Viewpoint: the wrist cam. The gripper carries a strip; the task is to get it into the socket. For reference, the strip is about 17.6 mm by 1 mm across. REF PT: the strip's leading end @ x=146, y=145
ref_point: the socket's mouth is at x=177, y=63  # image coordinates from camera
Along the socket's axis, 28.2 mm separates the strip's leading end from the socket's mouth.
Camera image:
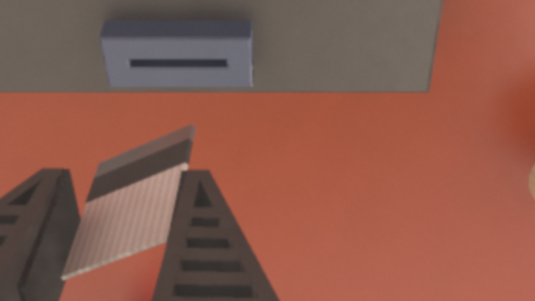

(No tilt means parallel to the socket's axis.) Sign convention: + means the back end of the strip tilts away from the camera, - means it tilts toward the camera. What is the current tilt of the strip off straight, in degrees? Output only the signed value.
-5

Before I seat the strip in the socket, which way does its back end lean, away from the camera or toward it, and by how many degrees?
Toward the camera, by 5 degrees.

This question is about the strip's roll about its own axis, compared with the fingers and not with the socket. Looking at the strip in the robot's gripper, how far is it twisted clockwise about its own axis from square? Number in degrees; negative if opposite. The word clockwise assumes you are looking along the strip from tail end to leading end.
-26

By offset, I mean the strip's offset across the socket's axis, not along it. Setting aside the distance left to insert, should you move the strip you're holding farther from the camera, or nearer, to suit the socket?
Farther

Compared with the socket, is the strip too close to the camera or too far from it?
Too close

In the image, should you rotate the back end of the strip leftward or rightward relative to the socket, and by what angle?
Rightward, 2°

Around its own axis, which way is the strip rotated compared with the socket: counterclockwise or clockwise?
Counterclockwise

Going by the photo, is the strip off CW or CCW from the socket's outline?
It's off 26° CCW.

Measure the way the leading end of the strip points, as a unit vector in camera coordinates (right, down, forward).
[0.03, -0.64, 0.77]

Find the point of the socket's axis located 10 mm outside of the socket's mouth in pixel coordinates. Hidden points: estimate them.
x=172, y=96

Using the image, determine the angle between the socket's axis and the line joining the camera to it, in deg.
36 deg

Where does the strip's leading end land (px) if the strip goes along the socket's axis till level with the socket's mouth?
x=166, y=45
